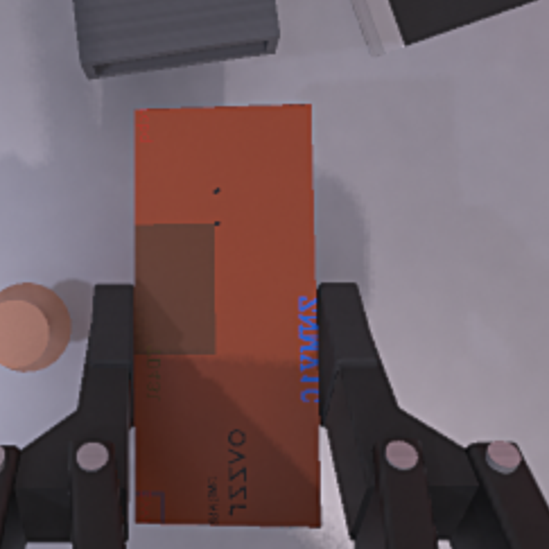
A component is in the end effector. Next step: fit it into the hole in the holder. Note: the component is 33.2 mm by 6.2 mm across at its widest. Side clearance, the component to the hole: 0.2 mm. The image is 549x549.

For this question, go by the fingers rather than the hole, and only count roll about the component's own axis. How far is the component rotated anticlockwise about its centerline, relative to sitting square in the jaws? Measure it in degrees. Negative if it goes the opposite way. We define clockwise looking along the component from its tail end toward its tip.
6
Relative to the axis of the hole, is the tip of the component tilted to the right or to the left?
Right
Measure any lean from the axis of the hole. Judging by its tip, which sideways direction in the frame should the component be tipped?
Left
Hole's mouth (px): [180, 58]
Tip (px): [221, 110]
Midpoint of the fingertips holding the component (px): [222, 317]
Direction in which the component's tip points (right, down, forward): [0.00, -0.99, 0.10]
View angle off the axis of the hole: 72 deg
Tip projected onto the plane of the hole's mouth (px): [214, 53]
